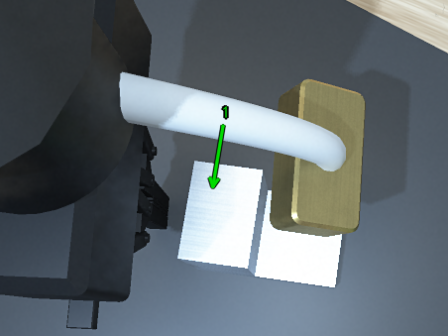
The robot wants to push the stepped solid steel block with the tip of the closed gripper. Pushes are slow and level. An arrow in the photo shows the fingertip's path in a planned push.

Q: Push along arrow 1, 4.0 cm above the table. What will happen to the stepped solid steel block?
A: It slides, and turns counterclockwise by about 15° (seen from above).

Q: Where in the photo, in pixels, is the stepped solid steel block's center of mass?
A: (243, 226)

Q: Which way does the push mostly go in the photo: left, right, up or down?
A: down

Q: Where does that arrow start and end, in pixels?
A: From (223, 125) to (212, 186)
